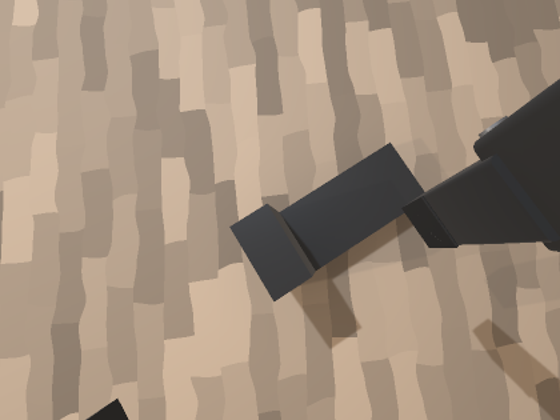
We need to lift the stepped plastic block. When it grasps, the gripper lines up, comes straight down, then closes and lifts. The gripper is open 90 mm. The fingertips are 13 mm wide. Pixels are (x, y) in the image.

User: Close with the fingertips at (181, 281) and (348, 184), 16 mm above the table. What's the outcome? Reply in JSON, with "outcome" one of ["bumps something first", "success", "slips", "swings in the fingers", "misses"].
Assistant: {"outcome": "success"}
